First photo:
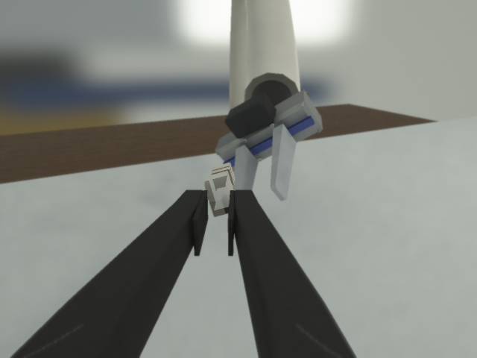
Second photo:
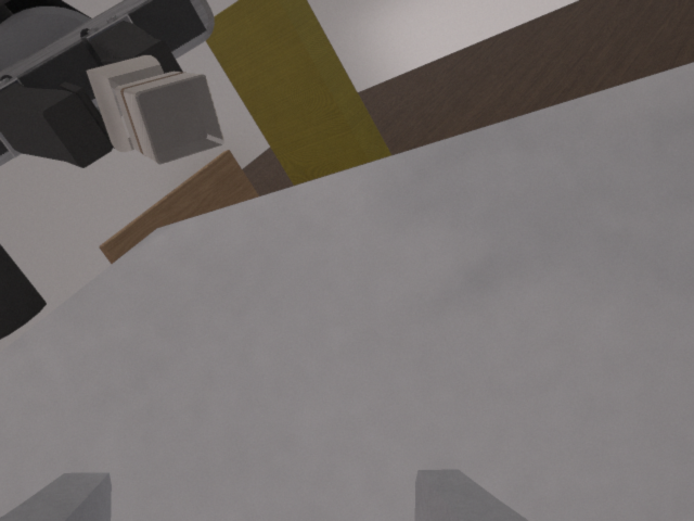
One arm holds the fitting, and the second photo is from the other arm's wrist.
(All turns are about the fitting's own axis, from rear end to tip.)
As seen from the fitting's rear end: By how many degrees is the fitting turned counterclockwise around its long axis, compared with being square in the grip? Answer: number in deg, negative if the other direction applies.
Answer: +15
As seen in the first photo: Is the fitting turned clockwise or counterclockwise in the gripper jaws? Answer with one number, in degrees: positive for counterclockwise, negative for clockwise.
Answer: +15
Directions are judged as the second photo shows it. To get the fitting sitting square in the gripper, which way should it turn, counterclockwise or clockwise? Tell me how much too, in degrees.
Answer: Counterclockwise, 15 degrees
